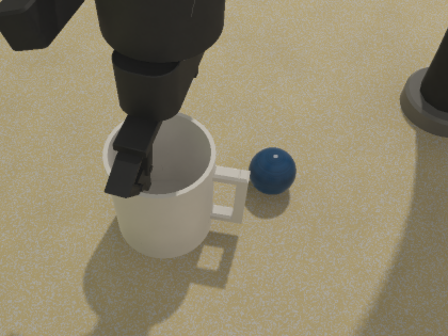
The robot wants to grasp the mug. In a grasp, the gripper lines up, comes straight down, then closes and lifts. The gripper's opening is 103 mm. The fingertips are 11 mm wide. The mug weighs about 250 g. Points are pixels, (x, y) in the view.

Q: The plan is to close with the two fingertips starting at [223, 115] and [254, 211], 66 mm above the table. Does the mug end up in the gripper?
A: Yes
